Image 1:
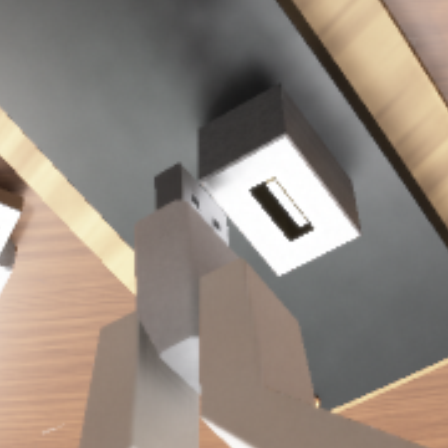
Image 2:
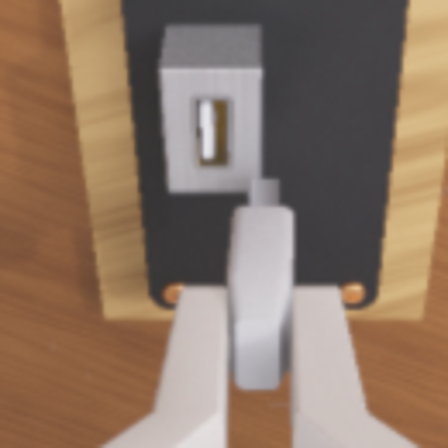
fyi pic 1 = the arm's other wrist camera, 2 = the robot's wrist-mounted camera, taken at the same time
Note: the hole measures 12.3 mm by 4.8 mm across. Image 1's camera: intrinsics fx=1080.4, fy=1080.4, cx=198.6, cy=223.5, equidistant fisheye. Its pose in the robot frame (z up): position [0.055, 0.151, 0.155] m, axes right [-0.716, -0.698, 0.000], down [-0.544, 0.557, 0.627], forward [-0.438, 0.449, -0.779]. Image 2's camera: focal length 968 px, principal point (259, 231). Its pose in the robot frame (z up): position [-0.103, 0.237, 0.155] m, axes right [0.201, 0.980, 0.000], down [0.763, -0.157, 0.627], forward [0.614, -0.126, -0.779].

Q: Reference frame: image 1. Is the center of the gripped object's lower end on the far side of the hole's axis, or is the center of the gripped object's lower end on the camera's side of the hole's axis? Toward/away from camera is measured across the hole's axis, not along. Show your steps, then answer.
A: Image 1: tip at (190, 195), hole at (282, 209)
Image 2: tip at (265, 209), hole at (212, 134)
Let g be the gap along the axis, d the offset away from image 1's camera, and s the offset to the right in image 1
s ≈ -13.3 mm
In image 1 it looks -3.4 mm out along the axis: 0.62 g + 0.78 d + 0.05 s = -3.4
In image 2 it looks 11.5 mm out along the axis: 0.55 g - 0.75 d - 0.36 s = 11.5
Solving: g = 3.6 mm, d = -6.3 mm
So: Camera's side
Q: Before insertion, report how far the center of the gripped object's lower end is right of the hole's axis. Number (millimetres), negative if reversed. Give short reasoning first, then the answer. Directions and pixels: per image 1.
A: Tip at (190, 195), hole at (282, 209)
Gap along the axis ≈ 3.5 mm
Pushed straight in, it lands at (190, 180)
Its miss has a component of 90.3 px left
Scale that way ≈ 6.77 px/mm
Offset = 90.3 / 6.77 = 13.3 mm
So: -13.3
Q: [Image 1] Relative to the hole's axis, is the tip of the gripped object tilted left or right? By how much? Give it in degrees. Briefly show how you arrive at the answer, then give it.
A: Tip at (190, 195)
10 mm back along its center line: (194, 240)
If it were straight, that would be at (190, 239)
The difference has a component of 4.3 px right
At about 7.33 px/mm, that's 4.3 / 7.33 = 0.6 mm
Its back end leans asin(0.6 / 10) = 3° that way, so its tip points left
So: Left, 3 degrees
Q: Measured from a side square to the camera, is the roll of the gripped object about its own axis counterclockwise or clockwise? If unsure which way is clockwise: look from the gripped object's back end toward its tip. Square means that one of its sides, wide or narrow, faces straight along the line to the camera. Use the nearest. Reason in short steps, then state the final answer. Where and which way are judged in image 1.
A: Across its tip, its midline runs from (177, 202) to (203, 187)
Square to the camera, that would run from (174, 196) to (206, 193)
So it's rolled about 31° counterclockwise
So: Counterclockwise
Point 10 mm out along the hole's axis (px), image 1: (286, 253)
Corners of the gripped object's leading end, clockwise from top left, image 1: (153, 176), (179, 160), (226, 213), (200, 227)
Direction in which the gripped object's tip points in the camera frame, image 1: [-0.06, -0.64, 0.76]
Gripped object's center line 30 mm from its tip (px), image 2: (258, 335)
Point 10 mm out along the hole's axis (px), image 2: (209, 171)
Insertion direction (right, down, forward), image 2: [0.00, -0.63, 0.78]
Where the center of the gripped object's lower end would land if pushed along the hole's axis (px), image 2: (265, 196)
